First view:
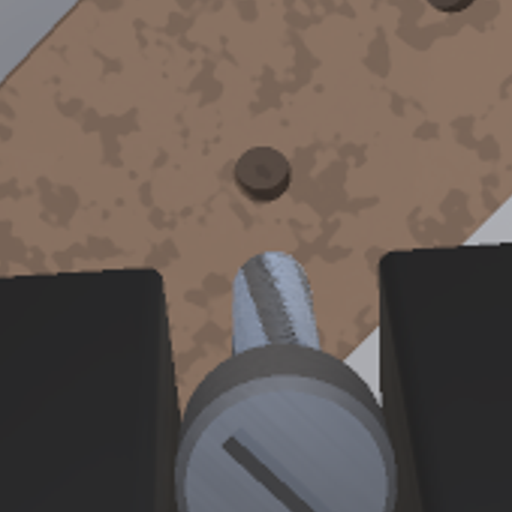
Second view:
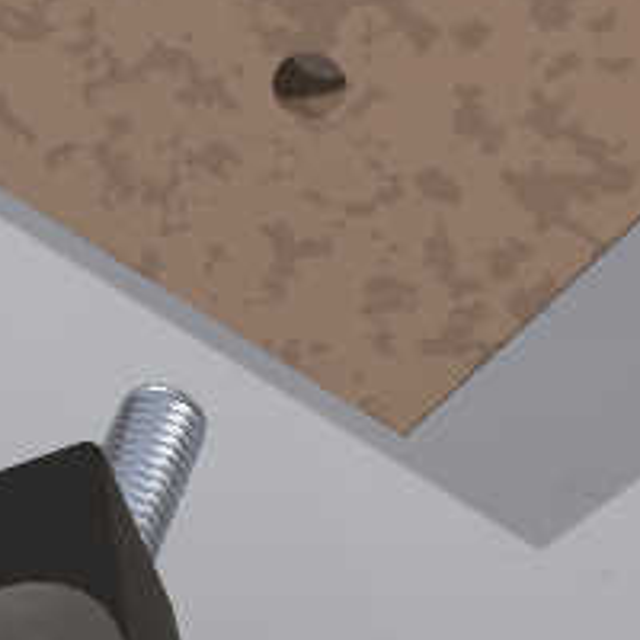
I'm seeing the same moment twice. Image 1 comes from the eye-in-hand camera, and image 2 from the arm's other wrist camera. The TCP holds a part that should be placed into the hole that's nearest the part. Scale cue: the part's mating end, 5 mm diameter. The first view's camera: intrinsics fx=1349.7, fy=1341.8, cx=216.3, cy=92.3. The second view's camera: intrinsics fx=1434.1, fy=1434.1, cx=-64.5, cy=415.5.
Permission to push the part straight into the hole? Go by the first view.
Yes. It's lined up and straight, so slide it straight in.
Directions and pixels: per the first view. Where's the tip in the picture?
(271, 287)
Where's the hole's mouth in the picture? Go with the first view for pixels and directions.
(262, 174)
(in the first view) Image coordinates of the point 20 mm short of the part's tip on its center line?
(279, 398)
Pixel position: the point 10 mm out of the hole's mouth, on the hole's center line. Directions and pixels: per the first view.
(263, 197)
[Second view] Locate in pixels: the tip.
(164, 417)
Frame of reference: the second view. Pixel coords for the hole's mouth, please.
(309, 85)
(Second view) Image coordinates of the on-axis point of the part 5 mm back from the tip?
(138, 477)
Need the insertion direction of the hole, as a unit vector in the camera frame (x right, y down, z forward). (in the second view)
[0.38, -0.64, 0.67]
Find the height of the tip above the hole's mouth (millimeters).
37.8 mm
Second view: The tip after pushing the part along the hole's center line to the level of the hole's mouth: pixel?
(307, 84)
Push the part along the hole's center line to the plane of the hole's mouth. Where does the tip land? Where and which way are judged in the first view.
(263, 173)
